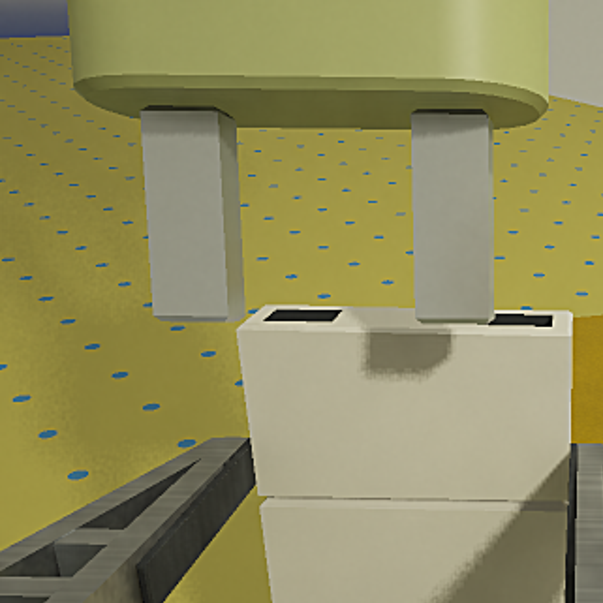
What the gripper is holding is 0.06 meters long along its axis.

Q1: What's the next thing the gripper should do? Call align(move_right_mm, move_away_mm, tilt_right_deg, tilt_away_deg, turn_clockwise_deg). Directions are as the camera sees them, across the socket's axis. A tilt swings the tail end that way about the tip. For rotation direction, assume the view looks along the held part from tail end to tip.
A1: align(7.6, 13.3, -2, -14, 0)
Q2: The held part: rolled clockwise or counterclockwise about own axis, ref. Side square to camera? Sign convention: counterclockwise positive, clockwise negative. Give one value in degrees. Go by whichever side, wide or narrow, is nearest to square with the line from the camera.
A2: -15
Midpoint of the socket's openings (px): (411, 317)
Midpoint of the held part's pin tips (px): (328, 322)
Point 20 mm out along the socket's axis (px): (400, 110)
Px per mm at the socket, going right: 9.9
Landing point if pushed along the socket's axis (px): (332, 360)
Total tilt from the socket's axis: 14°
